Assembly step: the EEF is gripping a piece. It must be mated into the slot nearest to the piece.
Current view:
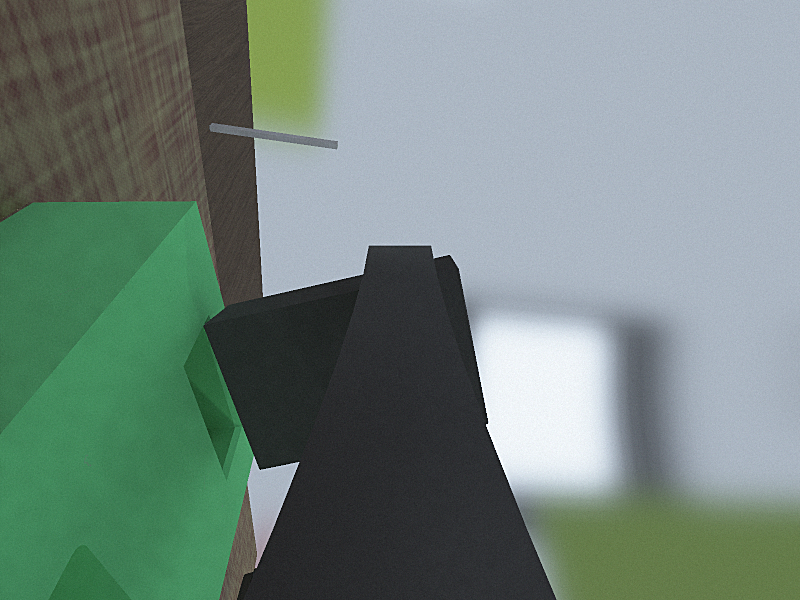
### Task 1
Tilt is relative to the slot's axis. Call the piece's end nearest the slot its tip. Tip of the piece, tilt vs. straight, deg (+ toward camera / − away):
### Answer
-9.6°
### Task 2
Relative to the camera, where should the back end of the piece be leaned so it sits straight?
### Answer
Away from the camera
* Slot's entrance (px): x=218, y=401
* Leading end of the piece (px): x=243, y=386
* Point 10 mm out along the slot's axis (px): x=247, y=400
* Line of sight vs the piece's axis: 64.6°
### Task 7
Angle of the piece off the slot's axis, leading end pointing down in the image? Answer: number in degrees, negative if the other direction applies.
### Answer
9.4
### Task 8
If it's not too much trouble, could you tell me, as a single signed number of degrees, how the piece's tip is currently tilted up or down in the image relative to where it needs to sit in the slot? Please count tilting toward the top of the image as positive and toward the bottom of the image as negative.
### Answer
-9.4°
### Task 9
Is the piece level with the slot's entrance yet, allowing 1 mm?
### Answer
No
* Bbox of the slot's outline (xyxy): [187, 323, 240, 473]
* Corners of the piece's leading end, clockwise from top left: x=202, y=325, x=227, y=305, x=275, y=434, x=258, y=470
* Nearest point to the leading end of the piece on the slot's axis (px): x=248, y=400
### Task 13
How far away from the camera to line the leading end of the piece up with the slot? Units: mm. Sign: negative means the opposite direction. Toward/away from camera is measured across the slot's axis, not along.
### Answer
6.2
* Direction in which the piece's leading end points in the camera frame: [-0.97, 0.22, 0.06]
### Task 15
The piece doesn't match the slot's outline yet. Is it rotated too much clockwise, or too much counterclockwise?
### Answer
It's rotated too much clockwise.
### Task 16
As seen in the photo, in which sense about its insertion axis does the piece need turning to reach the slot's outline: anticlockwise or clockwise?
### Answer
anticlockwise
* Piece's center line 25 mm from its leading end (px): x=315, y=371
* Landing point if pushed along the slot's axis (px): x=212, y=387
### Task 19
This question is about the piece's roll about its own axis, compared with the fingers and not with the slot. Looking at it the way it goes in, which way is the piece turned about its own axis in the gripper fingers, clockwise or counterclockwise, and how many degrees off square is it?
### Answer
18.6° clockwise
